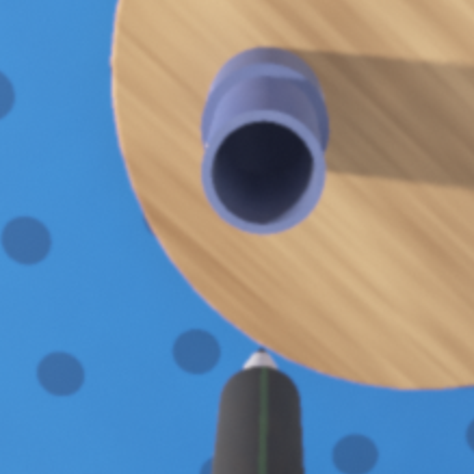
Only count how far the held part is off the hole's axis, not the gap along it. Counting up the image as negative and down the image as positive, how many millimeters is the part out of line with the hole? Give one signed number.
+6.5 mm

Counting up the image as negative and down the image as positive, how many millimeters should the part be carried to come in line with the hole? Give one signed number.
-6.5 mm

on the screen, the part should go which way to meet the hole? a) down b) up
b
